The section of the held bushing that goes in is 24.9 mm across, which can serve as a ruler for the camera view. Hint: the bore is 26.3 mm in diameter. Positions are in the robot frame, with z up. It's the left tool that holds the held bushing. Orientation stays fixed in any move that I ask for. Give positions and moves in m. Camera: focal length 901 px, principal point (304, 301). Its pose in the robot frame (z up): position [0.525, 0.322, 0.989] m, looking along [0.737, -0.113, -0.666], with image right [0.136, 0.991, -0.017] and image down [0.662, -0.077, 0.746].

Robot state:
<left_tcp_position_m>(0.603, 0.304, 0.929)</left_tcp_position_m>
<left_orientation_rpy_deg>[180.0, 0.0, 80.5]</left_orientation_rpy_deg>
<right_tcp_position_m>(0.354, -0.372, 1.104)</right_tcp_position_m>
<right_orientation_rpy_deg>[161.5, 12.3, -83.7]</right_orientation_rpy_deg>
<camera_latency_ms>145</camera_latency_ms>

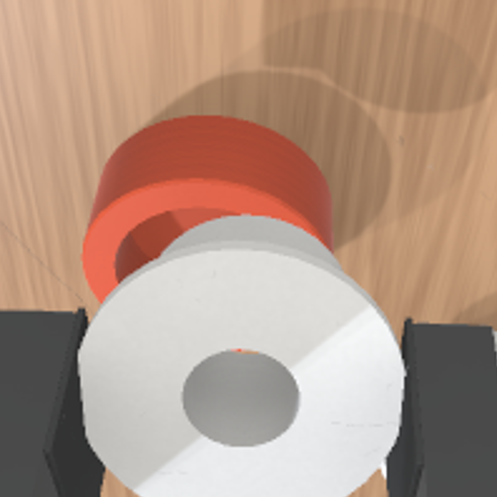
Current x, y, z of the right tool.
(0.354, -0.372, 1.104)
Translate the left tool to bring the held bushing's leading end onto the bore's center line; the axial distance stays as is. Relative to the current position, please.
(0.011, -0.009, 0.000)
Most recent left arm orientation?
[180.0, 0.0, 80.5]
